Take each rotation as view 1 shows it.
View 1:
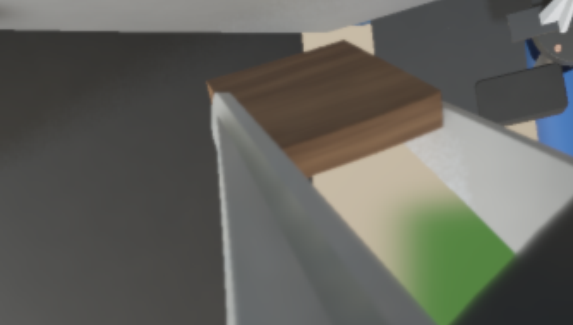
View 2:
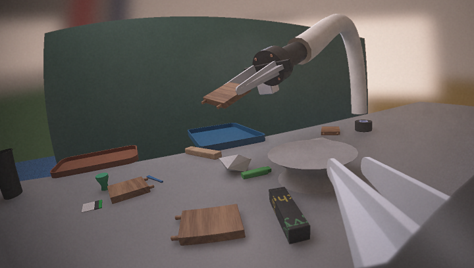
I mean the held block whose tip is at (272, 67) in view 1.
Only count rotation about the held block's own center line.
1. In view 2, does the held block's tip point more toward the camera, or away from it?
Toward
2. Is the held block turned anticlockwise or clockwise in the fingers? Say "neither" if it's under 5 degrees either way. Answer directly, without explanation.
Anticlockwise
